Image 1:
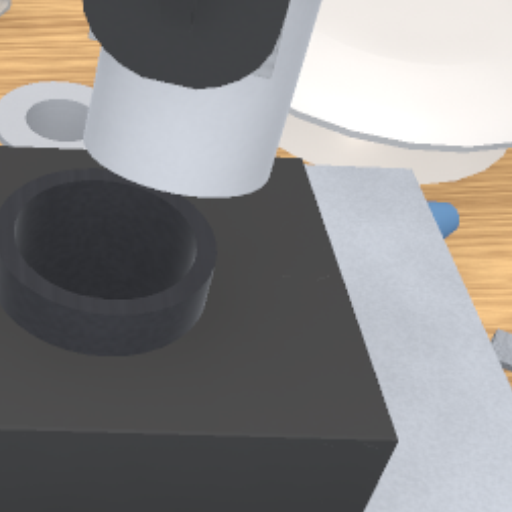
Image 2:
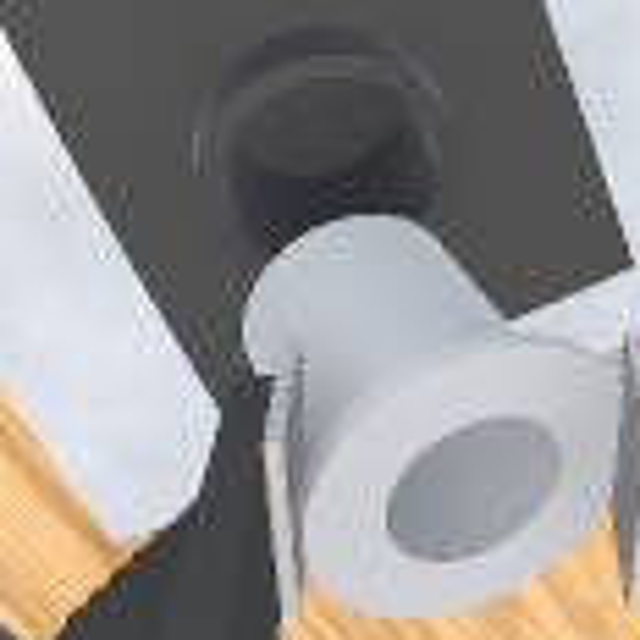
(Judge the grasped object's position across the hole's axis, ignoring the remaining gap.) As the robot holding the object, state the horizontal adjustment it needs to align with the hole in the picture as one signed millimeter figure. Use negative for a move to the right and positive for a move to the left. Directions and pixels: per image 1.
+7 mm
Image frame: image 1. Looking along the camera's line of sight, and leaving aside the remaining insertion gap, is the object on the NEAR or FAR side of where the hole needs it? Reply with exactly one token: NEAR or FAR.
NEAR
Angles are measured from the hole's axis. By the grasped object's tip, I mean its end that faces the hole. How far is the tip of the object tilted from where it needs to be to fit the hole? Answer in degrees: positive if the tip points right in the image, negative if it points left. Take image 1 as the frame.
-2°
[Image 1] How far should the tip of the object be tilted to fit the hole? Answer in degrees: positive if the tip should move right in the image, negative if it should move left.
+2°
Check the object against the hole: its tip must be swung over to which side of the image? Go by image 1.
Right
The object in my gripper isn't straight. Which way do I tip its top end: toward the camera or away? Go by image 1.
Toward the camera.
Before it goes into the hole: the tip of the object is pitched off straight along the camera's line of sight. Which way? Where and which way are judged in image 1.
Toward the lens
